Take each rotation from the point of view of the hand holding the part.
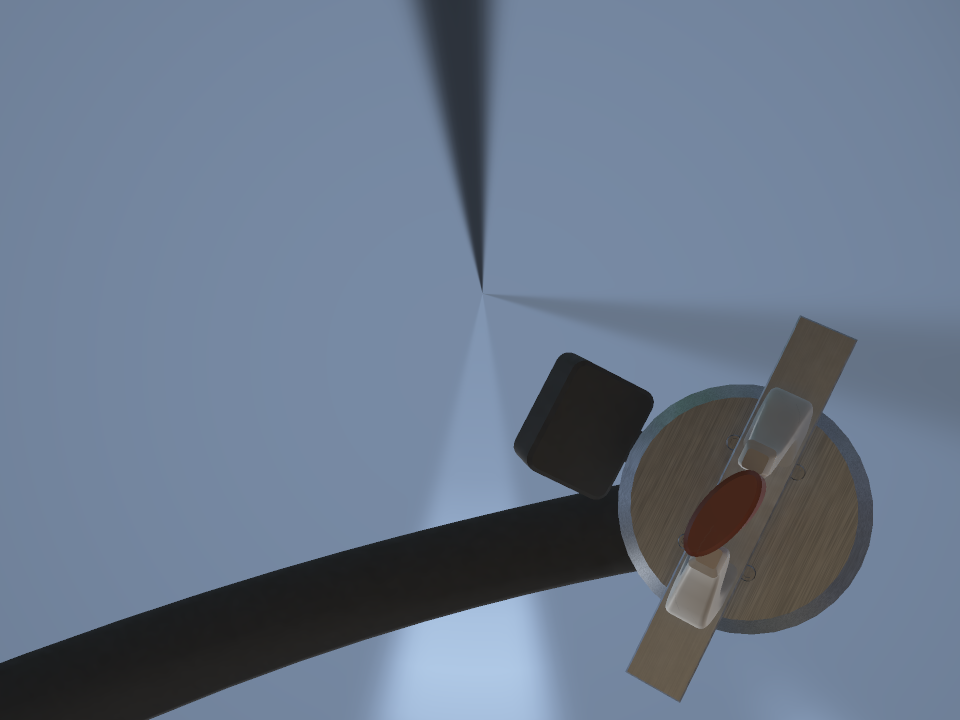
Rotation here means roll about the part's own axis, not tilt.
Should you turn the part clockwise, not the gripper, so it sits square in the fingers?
Yes
